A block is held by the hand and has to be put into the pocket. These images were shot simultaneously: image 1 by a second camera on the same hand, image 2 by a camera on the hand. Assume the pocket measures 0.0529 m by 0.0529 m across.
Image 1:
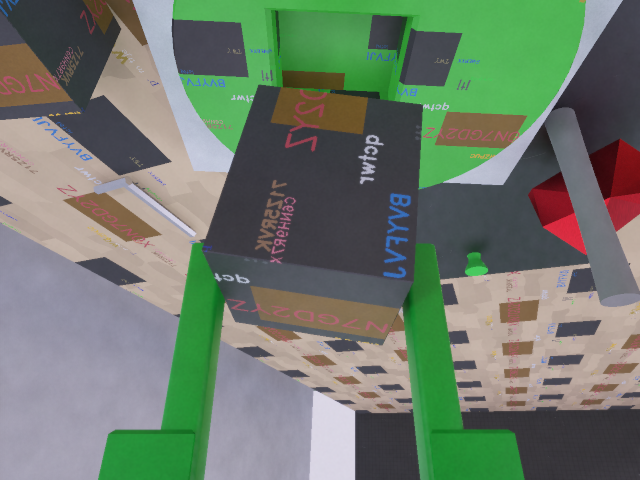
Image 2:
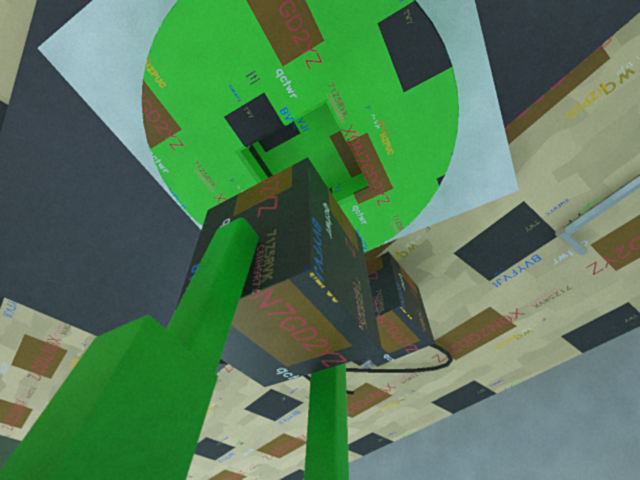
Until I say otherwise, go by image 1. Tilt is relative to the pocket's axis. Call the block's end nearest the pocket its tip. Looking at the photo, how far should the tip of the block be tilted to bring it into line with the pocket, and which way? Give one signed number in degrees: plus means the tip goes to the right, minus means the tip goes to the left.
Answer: -7°

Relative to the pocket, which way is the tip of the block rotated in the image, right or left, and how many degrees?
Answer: Right, 7 degrees

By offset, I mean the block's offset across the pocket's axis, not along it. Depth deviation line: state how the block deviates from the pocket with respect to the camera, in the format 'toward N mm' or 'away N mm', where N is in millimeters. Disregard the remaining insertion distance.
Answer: toward 7.2 mm
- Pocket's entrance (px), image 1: (337, 76)
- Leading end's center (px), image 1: (335, 150)
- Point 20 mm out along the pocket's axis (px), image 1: (336, 110)
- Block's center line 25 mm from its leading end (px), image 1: (325, 208)
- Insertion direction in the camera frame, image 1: [0.04, -0.86, 0.50]
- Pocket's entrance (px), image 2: (306, 171)
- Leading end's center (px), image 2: (288, 224)
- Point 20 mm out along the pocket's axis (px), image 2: (304, 188)
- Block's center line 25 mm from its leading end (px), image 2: (286, 265)
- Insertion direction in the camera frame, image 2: [0.02, -0.60, 0.80]
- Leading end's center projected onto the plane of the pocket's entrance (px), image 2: (295, 177)
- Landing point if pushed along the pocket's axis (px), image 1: (338, 61)
